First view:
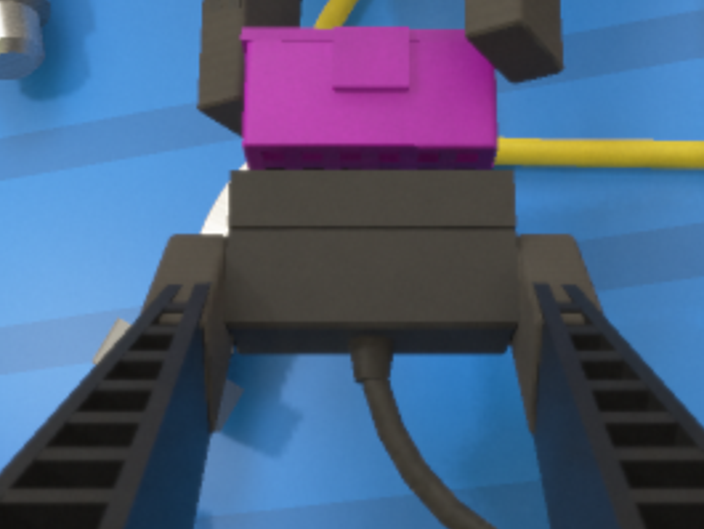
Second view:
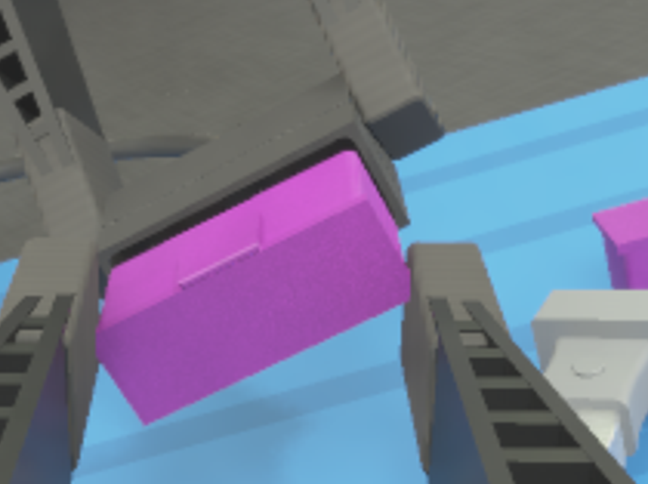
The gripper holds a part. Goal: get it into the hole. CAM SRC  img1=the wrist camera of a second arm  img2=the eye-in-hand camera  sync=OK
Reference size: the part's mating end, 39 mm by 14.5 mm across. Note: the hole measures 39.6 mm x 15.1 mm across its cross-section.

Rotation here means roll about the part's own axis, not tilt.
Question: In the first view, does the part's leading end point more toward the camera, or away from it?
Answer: toward
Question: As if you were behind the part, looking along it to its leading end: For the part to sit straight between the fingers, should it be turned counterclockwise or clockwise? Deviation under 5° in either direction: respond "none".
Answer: clockwise
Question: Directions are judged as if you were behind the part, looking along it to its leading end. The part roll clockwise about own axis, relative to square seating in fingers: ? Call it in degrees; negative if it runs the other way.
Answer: -29
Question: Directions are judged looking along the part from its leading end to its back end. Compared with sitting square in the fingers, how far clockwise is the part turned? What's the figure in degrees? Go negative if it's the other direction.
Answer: 29
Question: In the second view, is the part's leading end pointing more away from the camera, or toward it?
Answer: away
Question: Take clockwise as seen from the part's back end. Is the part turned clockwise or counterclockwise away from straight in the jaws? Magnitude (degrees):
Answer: counterclockwise, 29°
